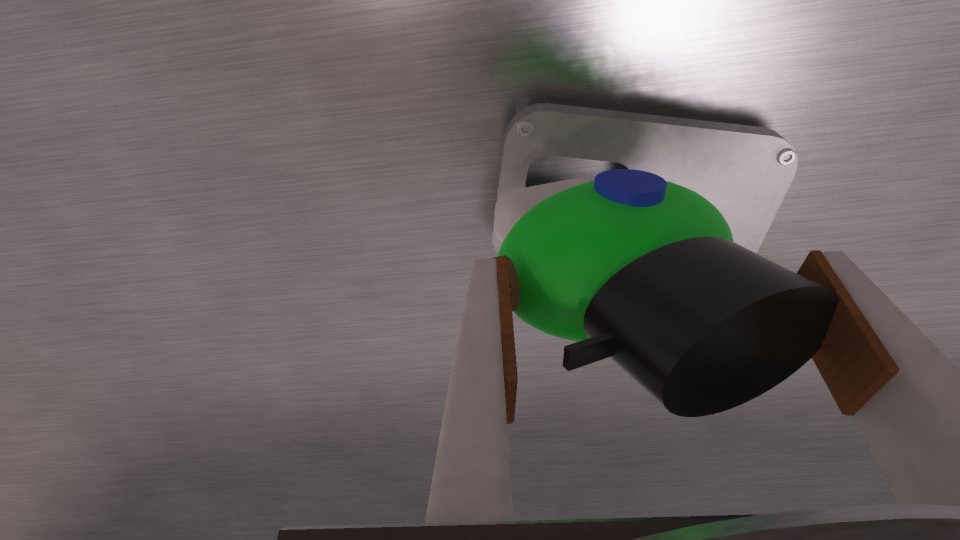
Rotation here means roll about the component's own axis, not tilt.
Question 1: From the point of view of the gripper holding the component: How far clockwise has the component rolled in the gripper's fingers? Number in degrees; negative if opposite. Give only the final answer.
0
